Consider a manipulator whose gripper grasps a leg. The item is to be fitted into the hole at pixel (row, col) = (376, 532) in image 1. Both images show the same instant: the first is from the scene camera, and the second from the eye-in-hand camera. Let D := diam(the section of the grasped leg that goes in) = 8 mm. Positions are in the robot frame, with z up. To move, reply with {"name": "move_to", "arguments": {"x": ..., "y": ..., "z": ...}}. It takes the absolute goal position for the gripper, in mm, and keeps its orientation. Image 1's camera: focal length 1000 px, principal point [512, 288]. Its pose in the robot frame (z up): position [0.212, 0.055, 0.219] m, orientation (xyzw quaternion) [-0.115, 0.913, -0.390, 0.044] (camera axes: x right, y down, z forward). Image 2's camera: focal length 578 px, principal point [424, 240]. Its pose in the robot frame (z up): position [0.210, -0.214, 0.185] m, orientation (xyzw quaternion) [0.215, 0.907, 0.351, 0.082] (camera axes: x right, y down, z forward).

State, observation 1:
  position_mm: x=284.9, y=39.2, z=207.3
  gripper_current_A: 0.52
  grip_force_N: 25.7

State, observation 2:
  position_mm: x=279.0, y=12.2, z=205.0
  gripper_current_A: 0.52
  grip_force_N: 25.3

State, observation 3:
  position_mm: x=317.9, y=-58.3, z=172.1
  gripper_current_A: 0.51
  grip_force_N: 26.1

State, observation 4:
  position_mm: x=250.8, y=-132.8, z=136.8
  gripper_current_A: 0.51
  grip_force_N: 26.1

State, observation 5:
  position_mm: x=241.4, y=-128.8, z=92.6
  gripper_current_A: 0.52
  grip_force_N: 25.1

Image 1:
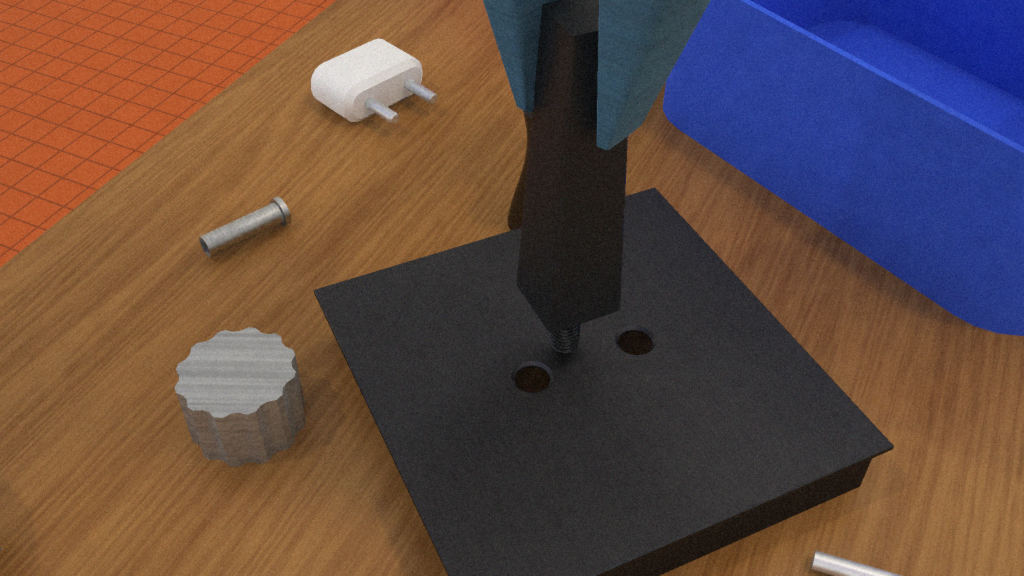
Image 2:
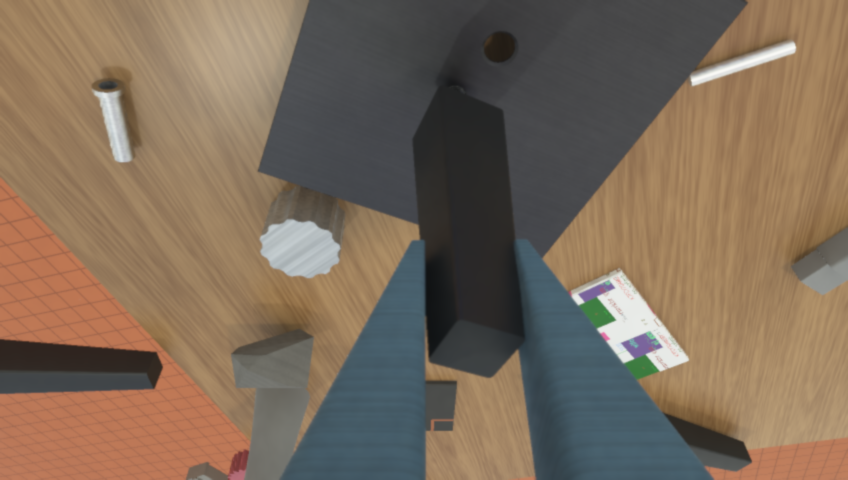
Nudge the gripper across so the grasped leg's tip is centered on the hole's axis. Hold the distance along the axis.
{"name": "move_to", "arguments": {"x": 247.4, "y": -116.1, "z": 92.6}}
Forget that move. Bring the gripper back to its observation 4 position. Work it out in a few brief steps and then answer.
Now at x=241.4, y=-128.8, z=92.6
Move by x=9.4, y=-4.0, z=44.2
x: 241.4 + 9.4 = 250.8
y: -128.8 - 4.0 = -132.8
z: 92.6 + 44.2 = 136.8
Answer: {"name": "move_to", "arguments": {"x": 250.8, "y": -132.8, "z": 136.8}}
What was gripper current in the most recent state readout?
0.52 A
